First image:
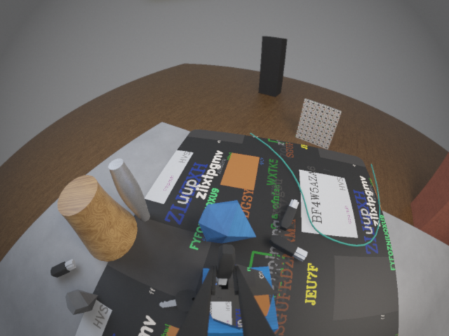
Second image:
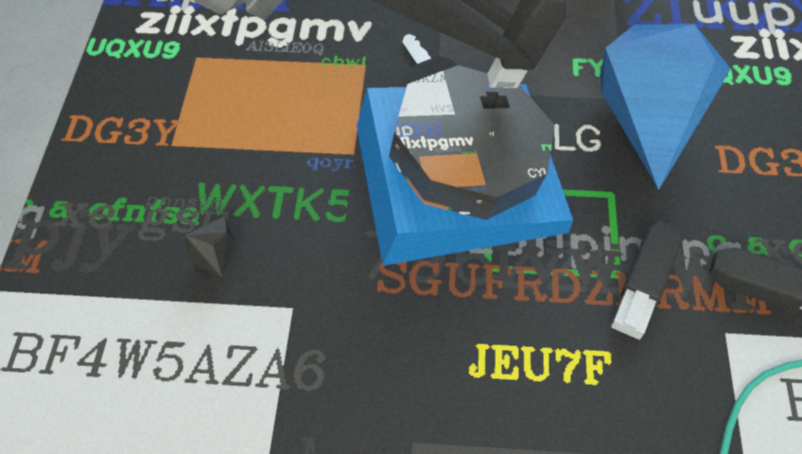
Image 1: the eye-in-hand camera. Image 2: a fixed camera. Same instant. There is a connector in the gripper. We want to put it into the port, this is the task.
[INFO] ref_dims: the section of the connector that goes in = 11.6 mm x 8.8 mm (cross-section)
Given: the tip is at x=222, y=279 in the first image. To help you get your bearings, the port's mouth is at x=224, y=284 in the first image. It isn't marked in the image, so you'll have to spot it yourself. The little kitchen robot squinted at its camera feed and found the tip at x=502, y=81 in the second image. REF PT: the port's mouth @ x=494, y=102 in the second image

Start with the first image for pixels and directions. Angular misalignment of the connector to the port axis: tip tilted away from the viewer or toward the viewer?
Toward
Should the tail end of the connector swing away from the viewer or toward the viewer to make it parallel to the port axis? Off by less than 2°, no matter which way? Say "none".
Toward
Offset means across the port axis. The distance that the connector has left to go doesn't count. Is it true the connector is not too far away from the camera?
No
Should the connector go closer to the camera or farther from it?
Closer
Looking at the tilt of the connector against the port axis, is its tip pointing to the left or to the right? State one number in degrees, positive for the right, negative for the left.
-5
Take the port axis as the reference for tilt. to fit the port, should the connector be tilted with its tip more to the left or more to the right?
right
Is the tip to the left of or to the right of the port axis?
Left
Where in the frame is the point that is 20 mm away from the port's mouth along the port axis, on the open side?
x=224, y=276
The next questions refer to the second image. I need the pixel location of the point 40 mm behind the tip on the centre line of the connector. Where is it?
x=540, y=13
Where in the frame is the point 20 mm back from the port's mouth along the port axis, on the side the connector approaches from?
x=508, y=68
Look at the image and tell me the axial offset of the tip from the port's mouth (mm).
10.0 mm
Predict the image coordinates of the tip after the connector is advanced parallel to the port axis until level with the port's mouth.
x=495, y=97
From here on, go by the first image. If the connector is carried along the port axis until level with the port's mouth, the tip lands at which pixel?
x=222, y=283
